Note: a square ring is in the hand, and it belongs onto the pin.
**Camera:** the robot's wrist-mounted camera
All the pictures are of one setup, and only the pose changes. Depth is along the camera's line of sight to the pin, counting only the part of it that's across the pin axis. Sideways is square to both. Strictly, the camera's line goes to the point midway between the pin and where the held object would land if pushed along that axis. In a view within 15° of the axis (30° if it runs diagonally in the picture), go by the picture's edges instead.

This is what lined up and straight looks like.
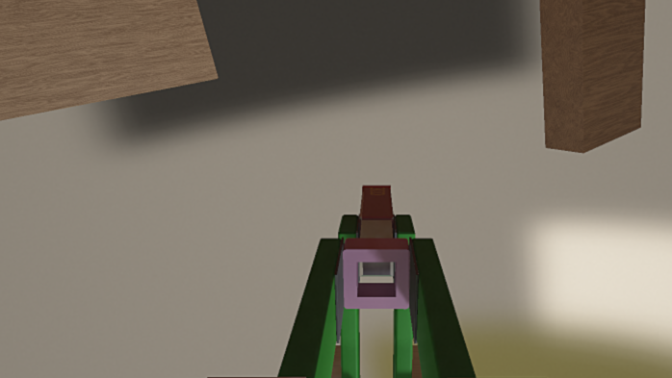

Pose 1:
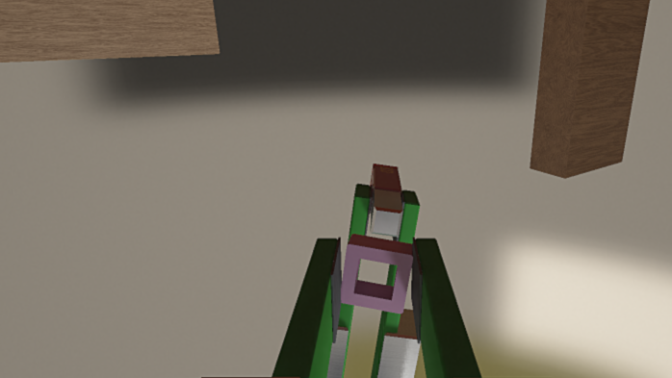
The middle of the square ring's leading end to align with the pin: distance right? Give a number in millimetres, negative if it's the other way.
4

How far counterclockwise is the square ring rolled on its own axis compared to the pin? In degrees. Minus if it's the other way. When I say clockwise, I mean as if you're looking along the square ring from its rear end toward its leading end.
0
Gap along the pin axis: 30 mm

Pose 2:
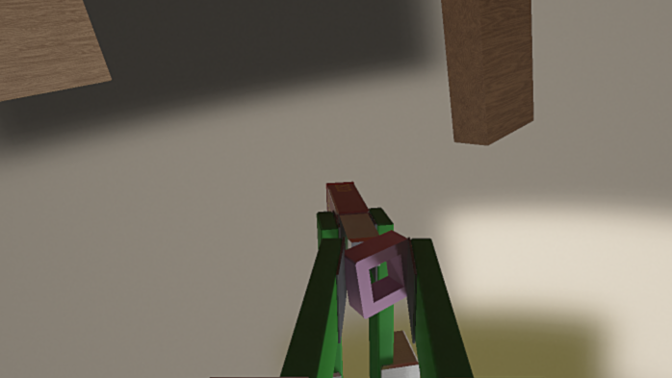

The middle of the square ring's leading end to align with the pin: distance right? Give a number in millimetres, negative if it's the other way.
0

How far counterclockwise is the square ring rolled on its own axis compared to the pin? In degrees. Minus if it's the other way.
8
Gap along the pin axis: 10 mm

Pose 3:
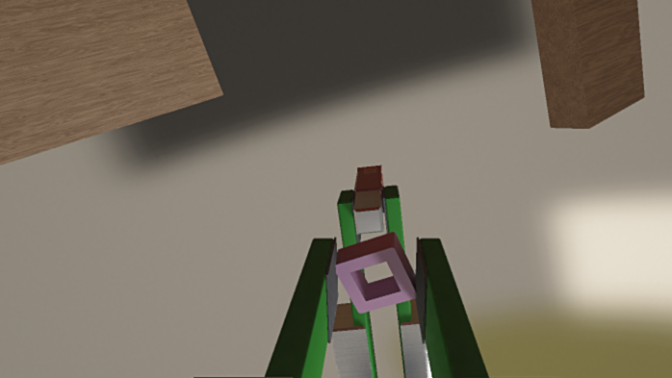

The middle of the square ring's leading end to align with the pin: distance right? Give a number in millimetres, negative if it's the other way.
-4

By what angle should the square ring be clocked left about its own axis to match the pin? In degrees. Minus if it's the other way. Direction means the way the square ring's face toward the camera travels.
-17
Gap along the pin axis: 39 mm

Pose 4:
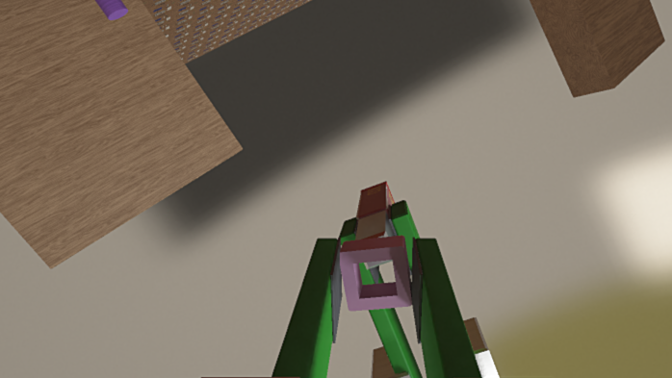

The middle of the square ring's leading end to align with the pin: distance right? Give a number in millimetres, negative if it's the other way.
-1

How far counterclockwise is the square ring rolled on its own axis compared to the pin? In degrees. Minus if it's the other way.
-12
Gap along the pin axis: 9 mm

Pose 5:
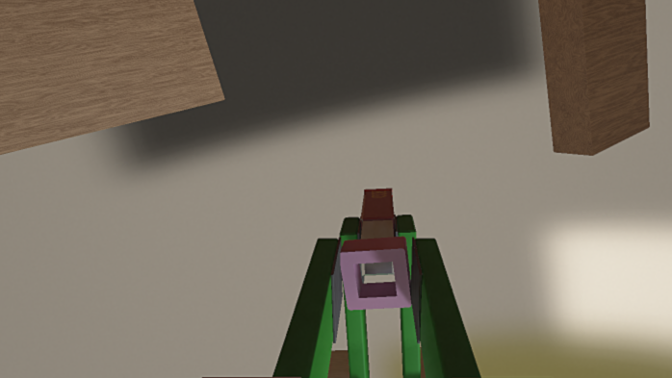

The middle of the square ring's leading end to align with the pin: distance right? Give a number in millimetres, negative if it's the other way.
0

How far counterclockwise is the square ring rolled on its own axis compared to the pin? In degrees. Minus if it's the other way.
4
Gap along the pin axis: 3 mm

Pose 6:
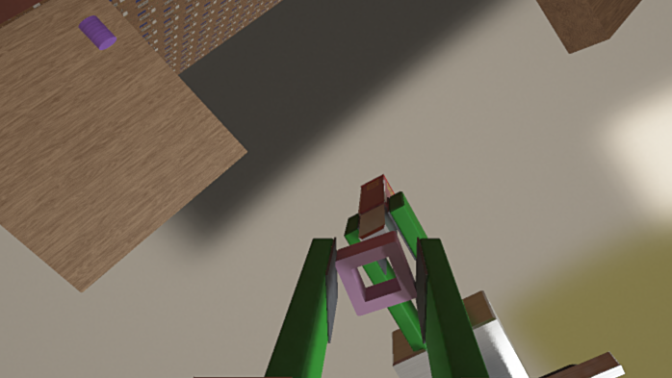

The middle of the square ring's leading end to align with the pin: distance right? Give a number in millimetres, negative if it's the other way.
1

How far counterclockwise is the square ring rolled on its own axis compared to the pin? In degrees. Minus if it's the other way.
-8
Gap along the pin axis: 21 mm

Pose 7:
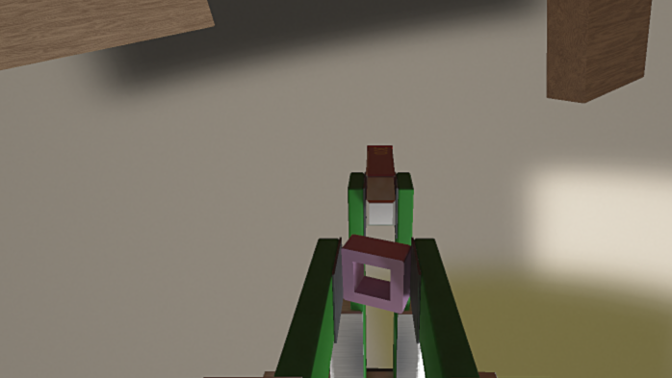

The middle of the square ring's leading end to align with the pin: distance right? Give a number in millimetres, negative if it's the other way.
0

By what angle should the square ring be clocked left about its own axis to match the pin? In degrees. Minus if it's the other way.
0
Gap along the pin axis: 33 mm
